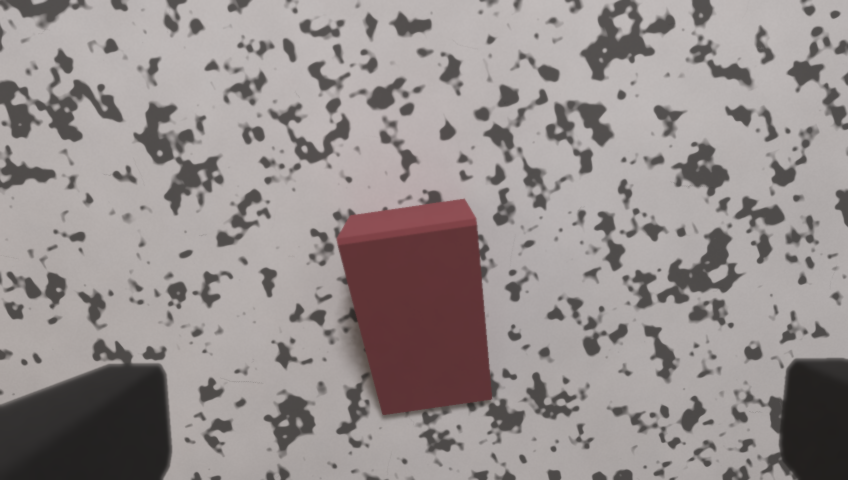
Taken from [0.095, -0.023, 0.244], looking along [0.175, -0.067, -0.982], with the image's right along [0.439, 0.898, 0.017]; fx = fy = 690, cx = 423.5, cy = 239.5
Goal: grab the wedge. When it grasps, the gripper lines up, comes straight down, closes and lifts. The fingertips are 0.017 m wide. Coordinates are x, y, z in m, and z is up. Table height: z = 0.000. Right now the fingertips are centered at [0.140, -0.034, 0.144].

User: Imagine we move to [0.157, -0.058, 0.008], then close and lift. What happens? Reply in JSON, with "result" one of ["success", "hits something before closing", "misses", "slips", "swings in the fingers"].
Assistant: {"result": "success"}

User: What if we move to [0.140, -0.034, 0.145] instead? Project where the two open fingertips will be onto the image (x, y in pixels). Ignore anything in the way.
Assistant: [167, 415] and [785, 410]

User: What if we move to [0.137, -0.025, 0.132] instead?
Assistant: [232, 343] and [790, 339]
